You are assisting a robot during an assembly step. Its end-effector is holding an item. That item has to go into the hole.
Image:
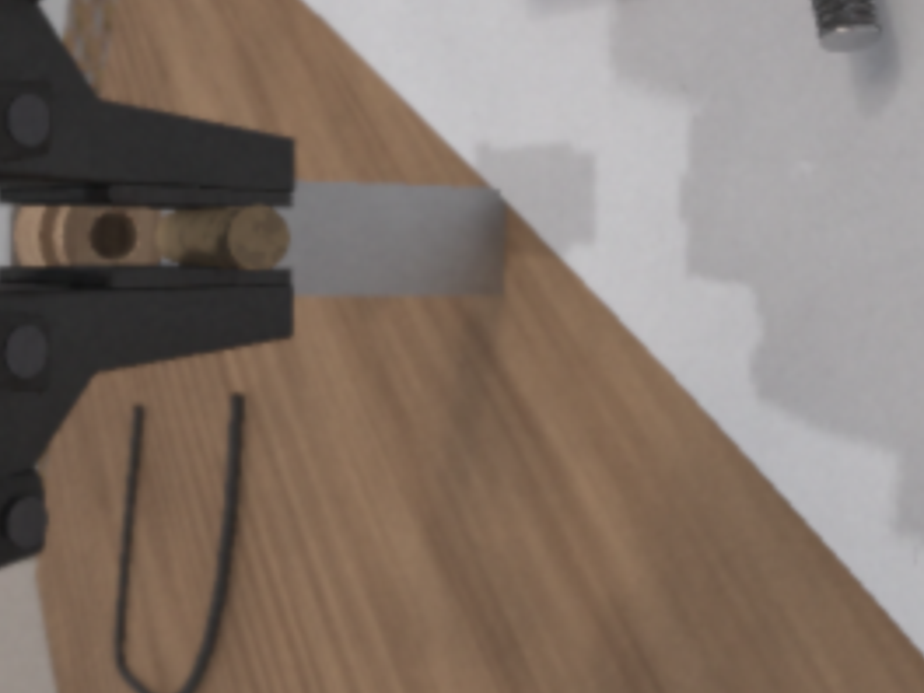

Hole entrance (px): (114, 236)
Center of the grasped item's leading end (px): (180, 236)
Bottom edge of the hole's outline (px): (114, 260)
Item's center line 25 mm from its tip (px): (244, 237)
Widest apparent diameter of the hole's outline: 50 px
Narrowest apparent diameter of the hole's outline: 48 px
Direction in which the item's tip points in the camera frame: [-0.34, -0.07, 0.94]
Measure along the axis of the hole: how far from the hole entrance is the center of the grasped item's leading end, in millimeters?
Unclear when looking along the axis: probably 14 to 33 mm. A look from the side would help.
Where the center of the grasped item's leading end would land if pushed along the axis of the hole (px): (140, 236)
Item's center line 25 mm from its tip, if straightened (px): (244, 237)
